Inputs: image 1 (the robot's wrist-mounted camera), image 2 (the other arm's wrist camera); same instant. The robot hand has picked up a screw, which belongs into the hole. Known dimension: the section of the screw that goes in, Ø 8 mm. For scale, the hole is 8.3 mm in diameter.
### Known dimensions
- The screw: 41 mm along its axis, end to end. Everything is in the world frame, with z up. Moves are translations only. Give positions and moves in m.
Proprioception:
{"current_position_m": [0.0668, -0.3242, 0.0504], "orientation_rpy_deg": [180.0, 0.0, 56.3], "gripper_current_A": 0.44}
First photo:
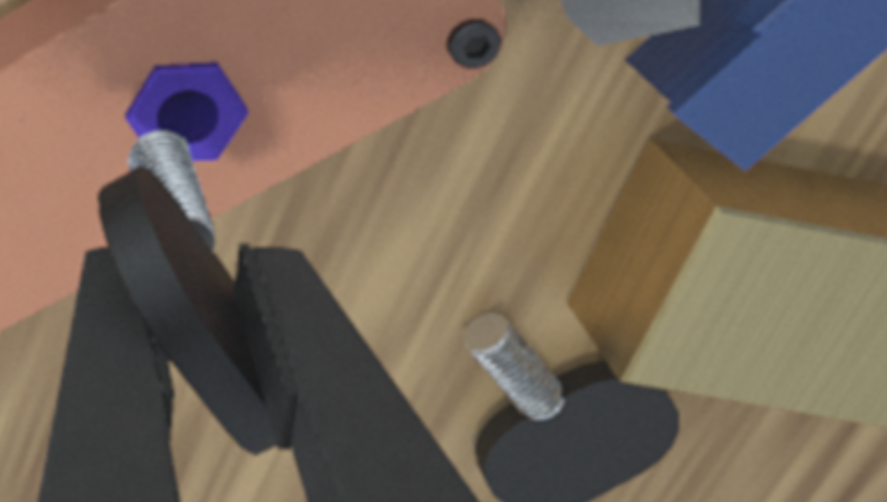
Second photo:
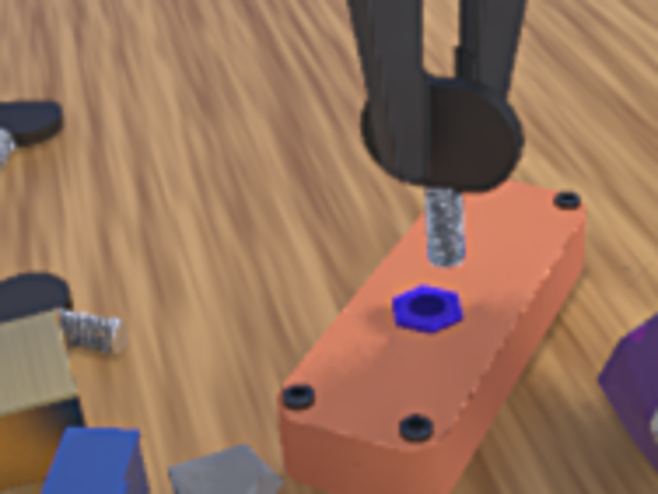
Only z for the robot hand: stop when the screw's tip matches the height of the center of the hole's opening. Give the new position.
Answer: [0.0668, -0.3242, 0.0407]
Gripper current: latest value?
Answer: 0.44 A
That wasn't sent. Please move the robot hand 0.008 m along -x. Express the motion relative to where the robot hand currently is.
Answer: [-0.0080, 0.0000, 0.0000]
